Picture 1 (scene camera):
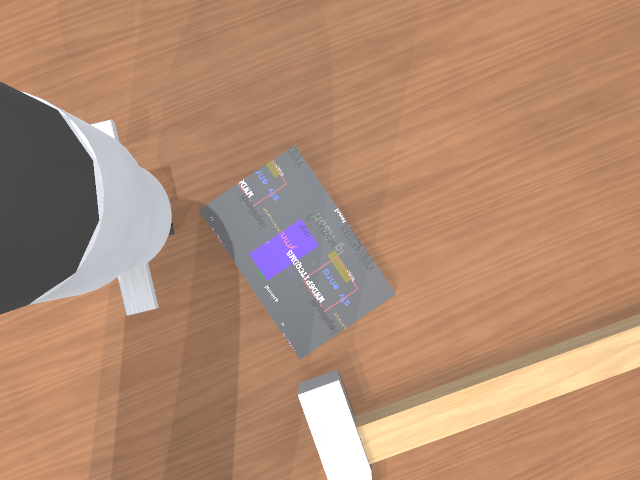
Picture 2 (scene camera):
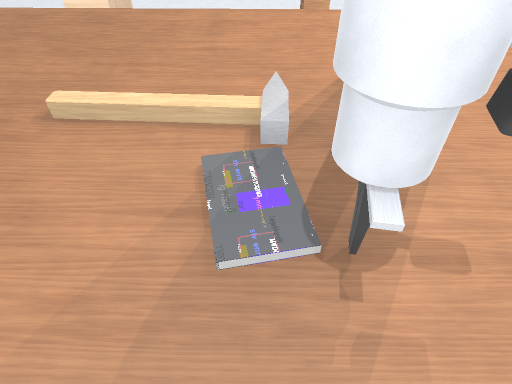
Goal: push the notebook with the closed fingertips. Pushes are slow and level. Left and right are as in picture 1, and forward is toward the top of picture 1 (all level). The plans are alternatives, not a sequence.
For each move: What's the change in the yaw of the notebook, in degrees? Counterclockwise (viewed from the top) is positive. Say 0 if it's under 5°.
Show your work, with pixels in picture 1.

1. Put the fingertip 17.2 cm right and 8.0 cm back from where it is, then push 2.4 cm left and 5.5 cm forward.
Center of mass: (297, 251)
Path: (407, 335) to (374, 259)
Looking along the push, its line passes 4.9 cm right of the center of mass.
Pushing on the right turns it counterclockwise.
Answer: 17

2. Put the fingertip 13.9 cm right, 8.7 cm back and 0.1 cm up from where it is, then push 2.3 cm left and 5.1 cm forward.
Center of mass: (297, 251)
Path: (361, 346) to (330, 275)
Looking along the push, its line passes 1.5 cm right of the center of mass.
Pushing on the right turns it counterclockwise.
Answer: 8
